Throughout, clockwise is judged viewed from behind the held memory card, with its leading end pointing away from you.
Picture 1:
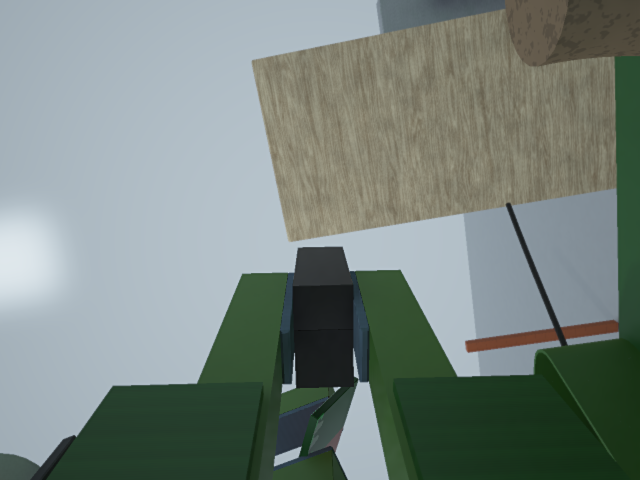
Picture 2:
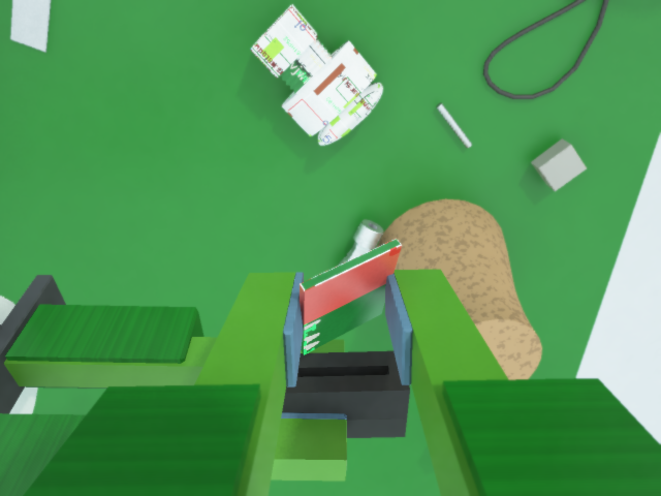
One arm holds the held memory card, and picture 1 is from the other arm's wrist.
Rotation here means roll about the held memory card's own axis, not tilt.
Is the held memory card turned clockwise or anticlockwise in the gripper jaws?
anticlockwise
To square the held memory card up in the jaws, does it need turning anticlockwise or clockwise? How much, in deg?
30 degrees clockwise
